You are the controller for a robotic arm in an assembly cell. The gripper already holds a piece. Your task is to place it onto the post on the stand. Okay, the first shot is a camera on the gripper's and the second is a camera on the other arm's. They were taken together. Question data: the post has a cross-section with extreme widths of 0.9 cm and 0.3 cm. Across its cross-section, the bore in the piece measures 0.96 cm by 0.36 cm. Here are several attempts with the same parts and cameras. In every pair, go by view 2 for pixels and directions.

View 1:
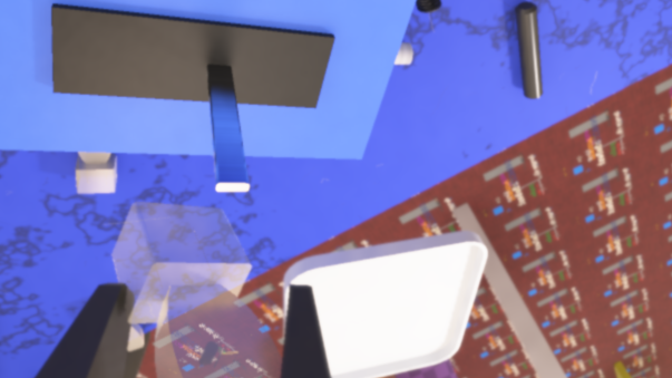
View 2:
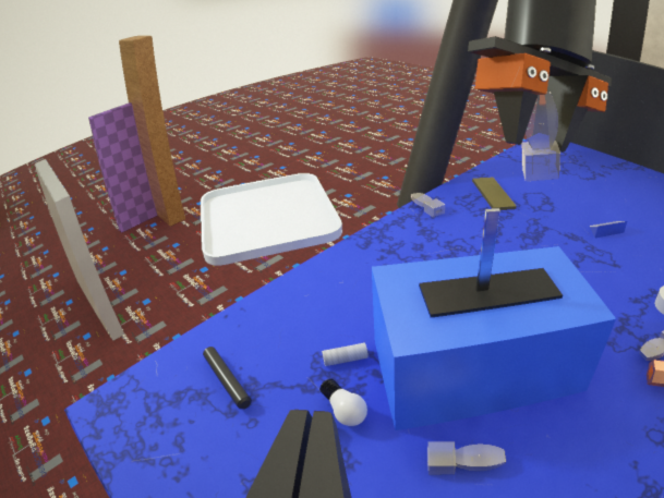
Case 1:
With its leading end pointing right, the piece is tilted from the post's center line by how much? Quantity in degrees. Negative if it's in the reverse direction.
8
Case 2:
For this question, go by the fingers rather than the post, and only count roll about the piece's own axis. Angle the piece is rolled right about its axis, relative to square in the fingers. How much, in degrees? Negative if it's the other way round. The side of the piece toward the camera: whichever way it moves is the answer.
-28
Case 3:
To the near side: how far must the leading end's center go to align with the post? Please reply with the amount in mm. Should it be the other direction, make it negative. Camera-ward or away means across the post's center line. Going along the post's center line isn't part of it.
-9
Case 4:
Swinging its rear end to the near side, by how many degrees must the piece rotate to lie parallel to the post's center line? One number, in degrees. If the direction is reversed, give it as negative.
-13
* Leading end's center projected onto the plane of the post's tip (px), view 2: (532, 223)

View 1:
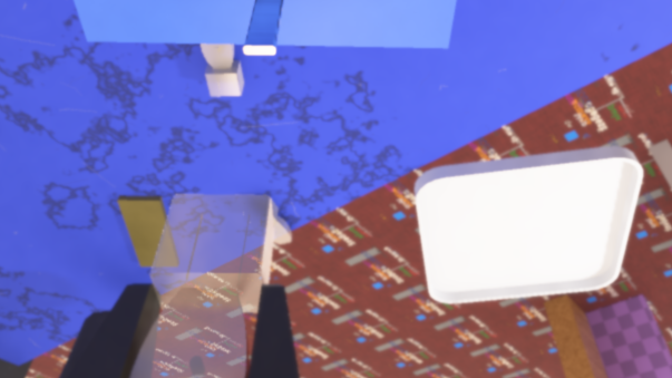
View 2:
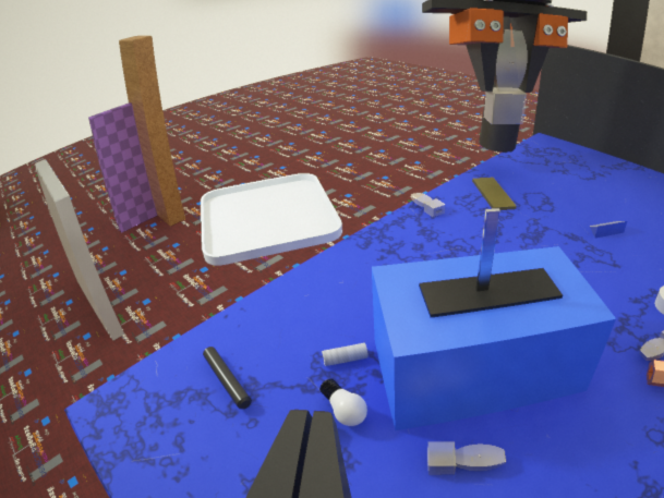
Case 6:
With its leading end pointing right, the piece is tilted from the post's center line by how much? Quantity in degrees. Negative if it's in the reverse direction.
0
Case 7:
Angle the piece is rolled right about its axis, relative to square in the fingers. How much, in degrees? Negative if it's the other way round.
0
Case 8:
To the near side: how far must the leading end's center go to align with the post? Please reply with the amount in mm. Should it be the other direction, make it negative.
0
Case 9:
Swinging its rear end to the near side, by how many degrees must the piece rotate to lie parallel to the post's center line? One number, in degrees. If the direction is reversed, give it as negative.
0
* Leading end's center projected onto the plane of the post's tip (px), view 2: (492, 210)

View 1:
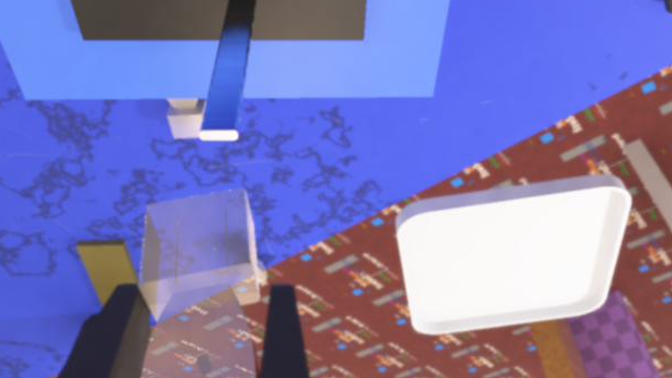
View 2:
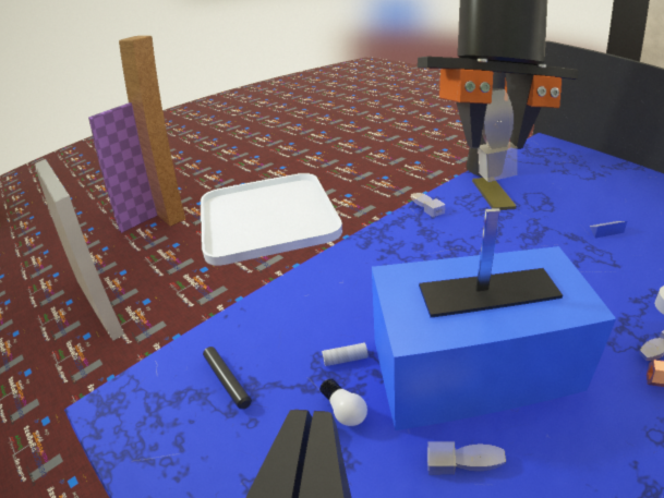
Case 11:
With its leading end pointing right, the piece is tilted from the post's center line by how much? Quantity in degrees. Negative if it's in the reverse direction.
8
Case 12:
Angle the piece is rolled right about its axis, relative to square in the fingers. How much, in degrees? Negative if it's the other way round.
3
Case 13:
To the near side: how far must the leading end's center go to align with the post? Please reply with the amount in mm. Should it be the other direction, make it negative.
-2
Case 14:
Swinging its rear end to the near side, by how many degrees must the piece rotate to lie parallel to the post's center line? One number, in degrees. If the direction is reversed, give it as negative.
-3
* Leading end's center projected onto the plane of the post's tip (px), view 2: (493, 211)

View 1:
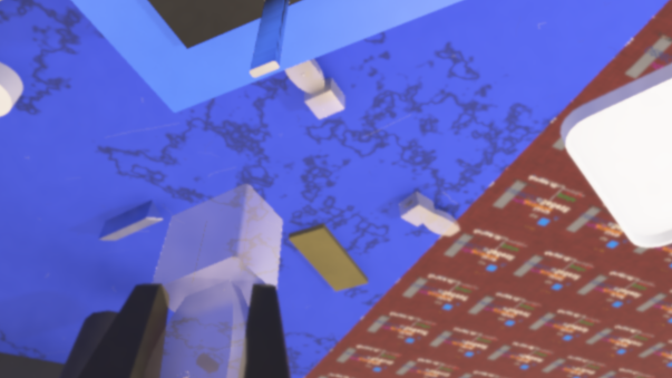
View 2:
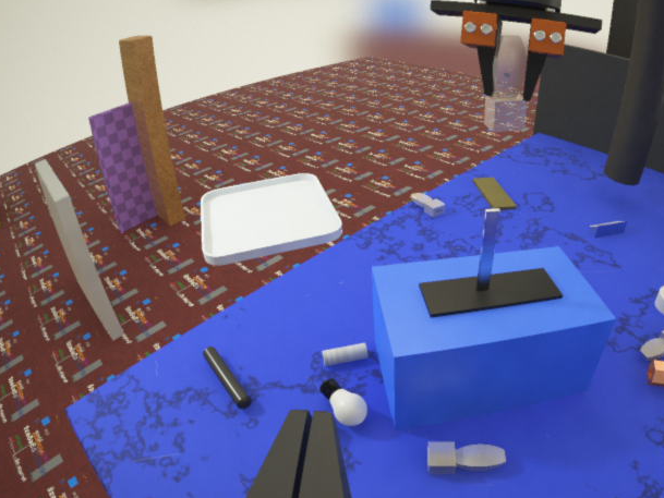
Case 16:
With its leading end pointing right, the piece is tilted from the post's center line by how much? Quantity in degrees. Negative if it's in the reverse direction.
2
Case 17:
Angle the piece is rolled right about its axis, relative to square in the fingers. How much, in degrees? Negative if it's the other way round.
31
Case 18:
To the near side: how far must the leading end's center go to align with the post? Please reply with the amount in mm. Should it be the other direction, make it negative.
-4
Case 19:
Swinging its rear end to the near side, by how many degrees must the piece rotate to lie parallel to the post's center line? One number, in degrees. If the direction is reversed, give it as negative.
-4
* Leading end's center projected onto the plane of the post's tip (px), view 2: (493, 213)
